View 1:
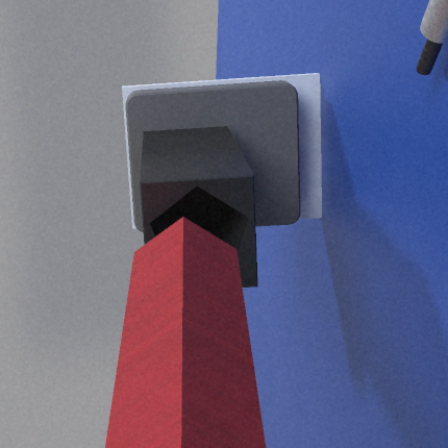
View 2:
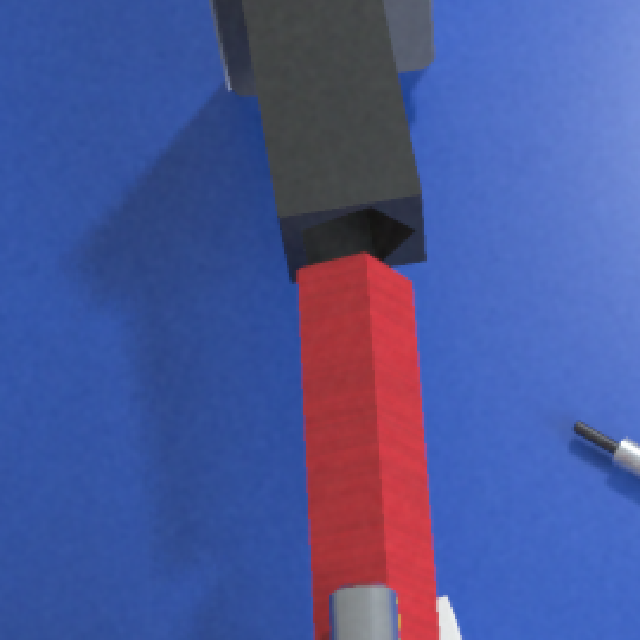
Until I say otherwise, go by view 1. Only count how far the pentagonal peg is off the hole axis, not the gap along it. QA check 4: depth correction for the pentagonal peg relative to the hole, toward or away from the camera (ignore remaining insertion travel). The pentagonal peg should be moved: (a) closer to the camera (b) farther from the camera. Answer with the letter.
a
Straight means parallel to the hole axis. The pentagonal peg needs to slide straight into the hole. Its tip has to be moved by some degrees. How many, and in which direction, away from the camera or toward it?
6 degrees, away from the camera.
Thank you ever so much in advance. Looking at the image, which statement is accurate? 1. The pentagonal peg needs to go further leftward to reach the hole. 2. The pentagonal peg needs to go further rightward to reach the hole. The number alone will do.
2
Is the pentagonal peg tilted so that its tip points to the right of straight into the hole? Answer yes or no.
yes
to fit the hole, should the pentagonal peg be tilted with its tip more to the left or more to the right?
left
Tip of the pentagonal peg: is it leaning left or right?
Right.
